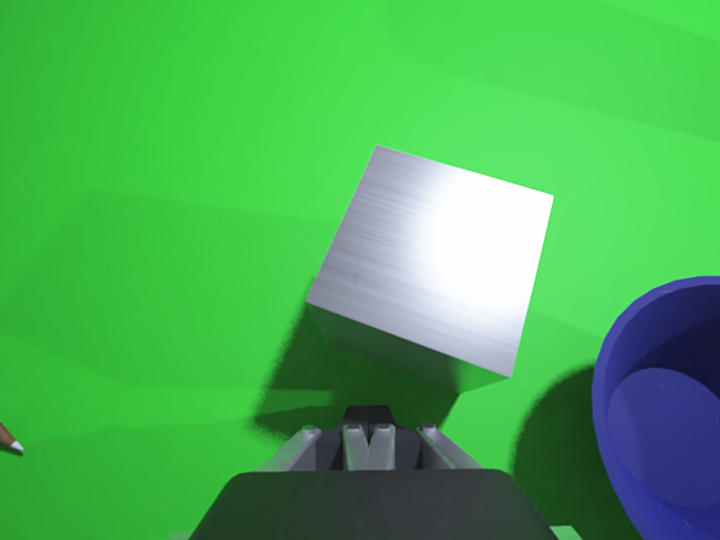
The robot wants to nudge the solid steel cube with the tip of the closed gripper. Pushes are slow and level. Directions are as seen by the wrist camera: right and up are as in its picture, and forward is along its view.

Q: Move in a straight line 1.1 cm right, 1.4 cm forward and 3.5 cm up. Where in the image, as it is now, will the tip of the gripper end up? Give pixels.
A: [392, 344]

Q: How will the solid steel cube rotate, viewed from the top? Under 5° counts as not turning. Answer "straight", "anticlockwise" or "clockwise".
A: straight
